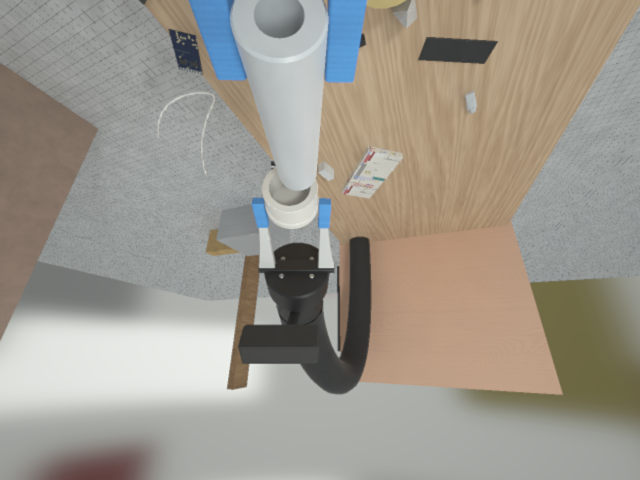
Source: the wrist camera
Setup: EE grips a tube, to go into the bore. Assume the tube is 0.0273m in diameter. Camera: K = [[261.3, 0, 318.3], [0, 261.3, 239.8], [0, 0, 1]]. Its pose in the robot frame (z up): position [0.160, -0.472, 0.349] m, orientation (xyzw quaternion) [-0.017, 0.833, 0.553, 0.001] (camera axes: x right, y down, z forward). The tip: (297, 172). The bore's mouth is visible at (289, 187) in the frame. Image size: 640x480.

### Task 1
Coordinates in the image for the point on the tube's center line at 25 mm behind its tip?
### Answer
(296, 157)

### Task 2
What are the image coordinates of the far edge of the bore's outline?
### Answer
(287, 169)

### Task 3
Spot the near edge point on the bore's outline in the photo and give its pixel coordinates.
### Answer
(291, 205)

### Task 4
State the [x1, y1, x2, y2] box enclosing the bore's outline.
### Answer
[268, 169, 310, 205]

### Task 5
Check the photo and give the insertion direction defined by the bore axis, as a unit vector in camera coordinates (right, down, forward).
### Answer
[-0.03, 0.33, 0.94]

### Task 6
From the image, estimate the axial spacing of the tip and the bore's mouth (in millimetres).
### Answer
12.6

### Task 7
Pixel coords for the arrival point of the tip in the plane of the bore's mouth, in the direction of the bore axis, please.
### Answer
(298, 181)

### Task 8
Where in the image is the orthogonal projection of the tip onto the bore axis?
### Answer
(288, 178)

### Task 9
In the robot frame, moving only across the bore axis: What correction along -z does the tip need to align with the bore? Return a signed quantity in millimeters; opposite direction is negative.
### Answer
-4.9

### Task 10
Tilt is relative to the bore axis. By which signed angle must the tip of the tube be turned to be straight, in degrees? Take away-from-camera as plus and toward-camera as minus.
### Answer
-13°

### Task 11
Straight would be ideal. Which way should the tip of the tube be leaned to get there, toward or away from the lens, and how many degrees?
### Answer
Toward the lens, 13°

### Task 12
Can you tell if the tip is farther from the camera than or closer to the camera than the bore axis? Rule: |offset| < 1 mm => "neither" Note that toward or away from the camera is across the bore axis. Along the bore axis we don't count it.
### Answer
farther

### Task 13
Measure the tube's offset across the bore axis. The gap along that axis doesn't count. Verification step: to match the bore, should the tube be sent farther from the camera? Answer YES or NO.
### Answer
NO

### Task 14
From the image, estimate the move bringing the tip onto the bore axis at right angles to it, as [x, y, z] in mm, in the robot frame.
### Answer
[6.5, 0.3, 4.9]

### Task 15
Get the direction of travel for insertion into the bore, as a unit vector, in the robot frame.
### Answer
[0.00, 1.00, -0.06]

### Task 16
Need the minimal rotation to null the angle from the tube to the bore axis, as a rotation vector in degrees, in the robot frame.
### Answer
[13, 0, 1]

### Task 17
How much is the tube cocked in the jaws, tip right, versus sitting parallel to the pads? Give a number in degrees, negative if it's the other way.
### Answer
-1

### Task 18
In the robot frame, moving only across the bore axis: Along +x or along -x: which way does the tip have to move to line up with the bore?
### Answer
+x
